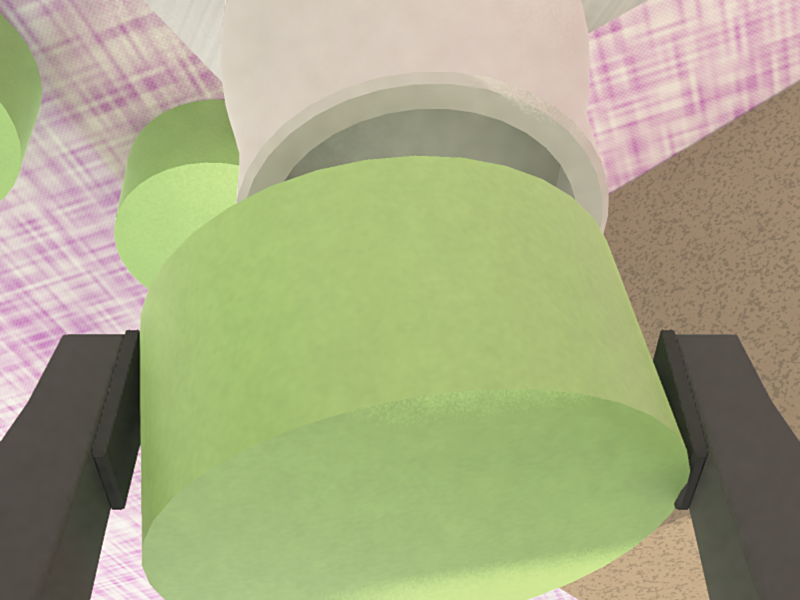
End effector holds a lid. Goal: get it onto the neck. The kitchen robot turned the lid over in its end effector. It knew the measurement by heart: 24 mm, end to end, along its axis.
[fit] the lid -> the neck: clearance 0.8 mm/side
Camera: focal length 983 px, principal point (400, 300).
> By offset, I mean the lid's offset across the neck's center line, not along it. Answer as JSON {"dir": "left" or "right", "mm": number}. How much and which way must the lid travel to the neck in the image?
{"dir": "right", "mm": 5}
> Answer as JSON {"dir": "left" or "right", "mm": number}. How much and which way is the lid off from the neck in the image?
{"dir": "left", "mm": 5}
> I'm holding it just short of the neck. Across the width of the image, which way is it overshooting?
To the left.
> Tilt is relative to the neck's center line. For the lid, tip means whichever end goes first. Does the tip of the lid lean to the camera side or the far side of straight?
It leans to the camera side, by 7°.
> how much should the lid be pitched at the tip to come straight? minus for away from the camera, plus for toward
-7°
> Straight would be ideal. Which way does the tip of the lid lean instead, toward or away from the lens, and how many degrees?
Toward the lens, 7°
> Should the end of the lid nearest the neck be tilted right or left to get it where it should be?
right
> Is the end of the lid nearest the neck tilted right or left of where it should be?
left
